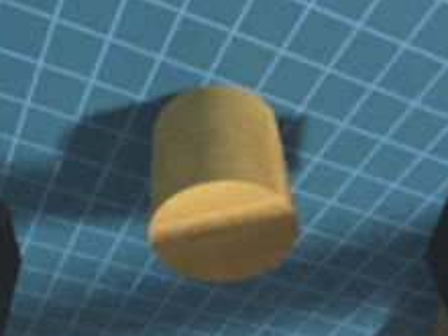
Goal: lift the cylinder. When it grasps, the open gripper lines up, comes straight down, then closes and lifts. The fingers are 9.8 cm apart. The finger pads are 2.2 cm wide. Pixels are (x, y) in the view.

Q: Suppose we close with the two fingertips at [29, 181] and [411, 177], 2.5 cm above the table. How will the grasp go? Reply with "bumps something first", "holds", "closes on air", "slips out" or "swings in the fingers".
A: holds
